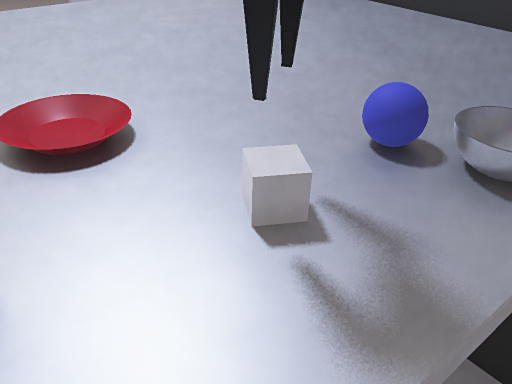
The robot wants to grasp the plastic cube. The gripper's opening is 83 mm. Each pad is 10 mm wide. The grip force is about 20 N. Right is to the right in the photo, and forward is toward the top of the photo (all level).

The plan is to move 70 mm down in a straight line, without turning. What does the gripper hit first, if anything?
The plastic cube
